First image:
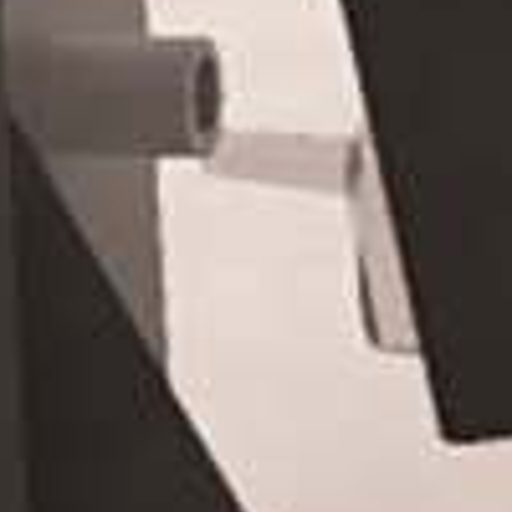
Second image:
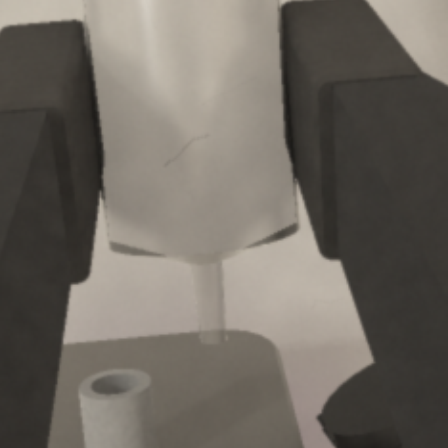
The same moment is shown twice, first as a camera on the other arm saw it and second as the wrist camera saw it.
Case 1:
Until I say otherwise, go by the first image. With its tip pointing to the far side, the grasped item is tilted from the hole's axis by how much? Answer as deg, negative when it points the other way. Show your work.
If it were straight, the grasped item would be seen about 72° from end-on
It's seen about 74° from end-on
Its back end leans 74 - 72 = 2° to the far side, so its tip points to the near side
Final answer: -2

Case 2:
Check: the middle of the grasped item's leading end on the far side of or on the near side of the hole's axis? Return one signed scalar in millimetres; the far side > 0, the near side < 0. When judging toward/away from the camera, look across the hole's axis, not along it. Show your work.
The first image: tip at [206, 151], hole at [205, 97]
The second image: tip at [213, 340], hole at [114, 383]
Let g be the gap along the axis, d the offset away from the first image's camera, and s the offset downward in the first image
s ≈ 3.4 mm
In the first image it looks 0.1 mm out along the axis: 0.95 g + 0.3 d = 0.1
In the second image it looks 11.4 mm across the axis (right is positive): -0.95 d + 0.31 s = 11.4
Solving: g = 3.5 mm, d = -10.9 mm
Final answer: -10.9

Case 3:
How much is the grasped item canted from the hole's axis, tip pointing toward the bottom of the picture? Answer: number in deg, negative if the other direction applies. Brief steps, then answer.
Tip at [206, 151]
10 mm back along its center line: [367, 168]
If it were straight, that would be at [367, 152]
The difference has a component of 15.7 px toward the bottom of the picture
At about 16.86 px/mm, that's 15.7 / 16.86 = 0.9 mm
Its back end leans asin(0.9 / 10) = 5° that way, so its tip points toward the top of the picture
Final answer: -5
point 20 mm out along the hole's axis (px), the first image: [509, 98]
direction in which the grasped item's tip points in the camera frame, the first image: [-0.94, -0.09, 0.34]
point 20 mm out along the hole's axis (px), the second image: [96, 209]
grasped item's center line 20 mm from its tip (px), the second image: [196, 163]
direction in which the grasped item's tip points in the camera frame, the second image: [0.09, 0.99, 0.09]
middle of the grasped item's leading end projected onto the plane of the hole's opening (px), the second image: [216, 370]
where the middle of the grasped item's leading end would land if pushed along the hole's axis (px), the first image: [151, 150]

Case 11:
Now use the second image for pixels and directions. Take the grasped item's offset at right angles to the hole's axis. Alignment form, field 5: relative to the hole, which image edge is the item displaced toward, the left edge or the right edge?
Right edge

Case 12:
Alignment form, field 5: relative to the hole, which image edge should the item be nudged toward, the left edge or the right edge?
Left edge
